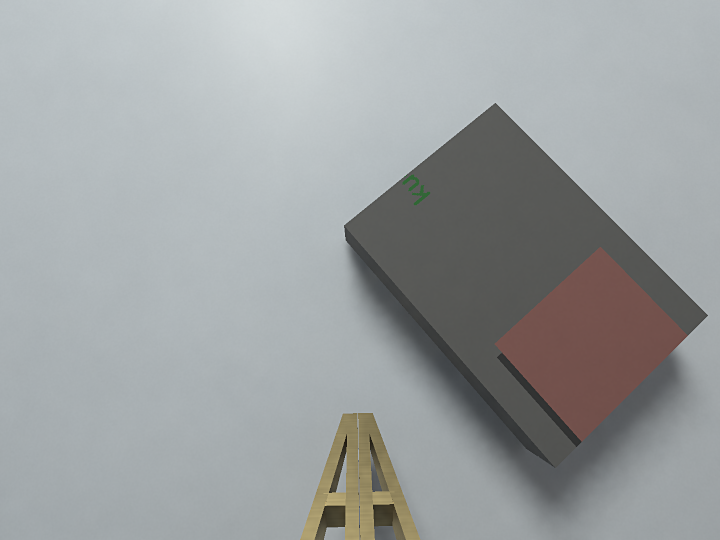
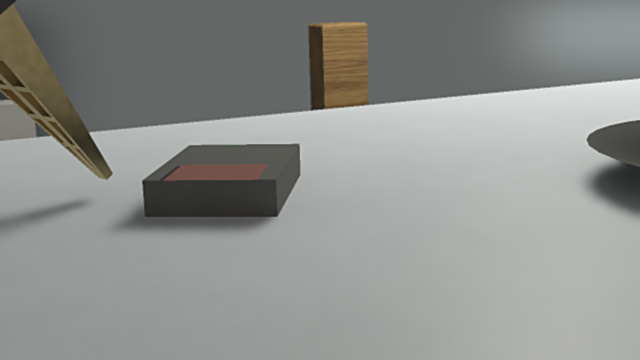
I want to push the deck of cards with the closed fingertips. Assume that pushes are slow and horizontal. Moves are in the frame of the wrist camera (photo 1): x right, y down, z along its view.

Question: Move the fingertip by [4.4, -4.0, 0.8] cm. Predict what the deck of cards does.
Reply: It slides along with almost no turn.

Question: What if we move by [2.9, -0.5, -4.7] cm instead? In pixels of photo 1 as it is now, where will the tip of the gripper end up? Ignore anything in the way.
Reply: [507, 488]

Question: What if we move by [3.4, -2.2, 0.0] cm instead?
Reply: [464, 351]

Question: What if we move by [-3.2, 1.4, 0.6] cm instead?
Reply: [261, 453]

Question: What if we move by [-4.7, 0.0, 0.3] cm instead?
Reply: [212, 416]

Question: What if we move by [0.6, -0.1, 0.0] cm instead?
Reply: [377, 417]

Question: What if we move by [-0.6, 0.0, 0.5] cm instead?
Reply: [339, 413]
